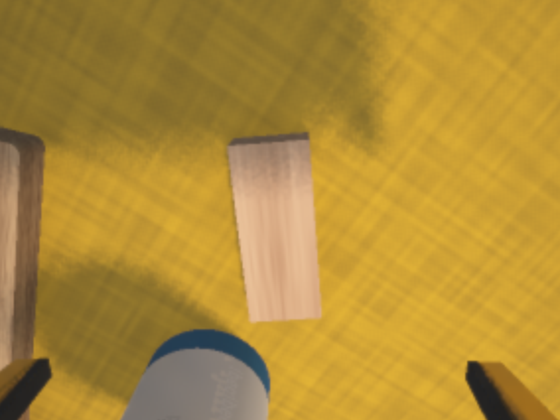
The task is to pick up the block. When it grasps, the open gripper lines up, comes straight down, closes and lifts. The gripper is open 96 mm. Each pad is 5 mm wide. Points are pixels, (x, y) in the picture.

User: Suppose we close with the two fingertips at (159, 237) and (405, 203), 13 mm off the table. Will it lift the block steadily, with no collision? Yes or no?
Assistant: Yes
